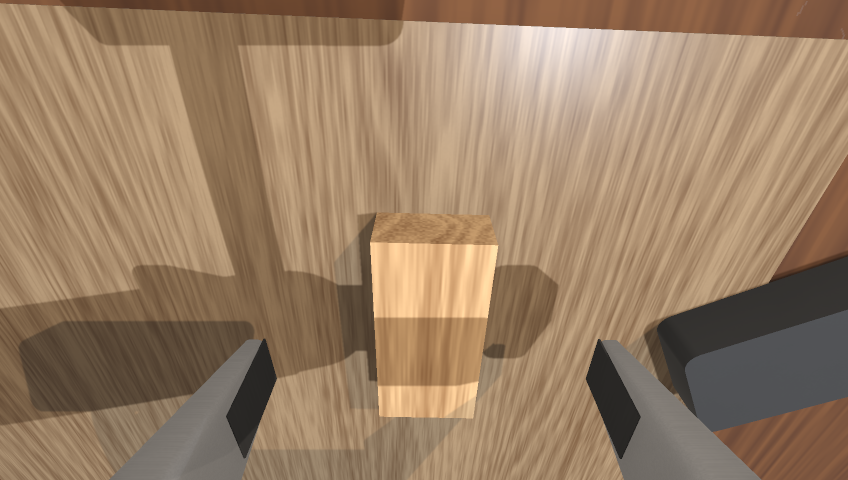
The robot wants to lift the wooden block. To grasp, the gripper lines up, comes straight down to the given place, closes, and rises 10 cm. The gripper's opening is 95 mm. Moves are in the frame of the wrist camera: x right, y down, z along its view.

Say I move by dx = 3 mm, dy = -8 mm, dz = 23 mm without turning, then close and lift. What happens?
It's held firmly, and lifts cleanly.

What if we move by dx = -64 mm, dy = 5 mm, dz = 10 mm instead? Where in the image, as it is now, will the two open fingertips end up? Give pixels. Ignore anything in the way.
(84, 365) and (379, 365)

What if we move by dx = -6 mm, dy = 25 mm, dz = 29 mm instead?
(287, 403) and (542, 403)
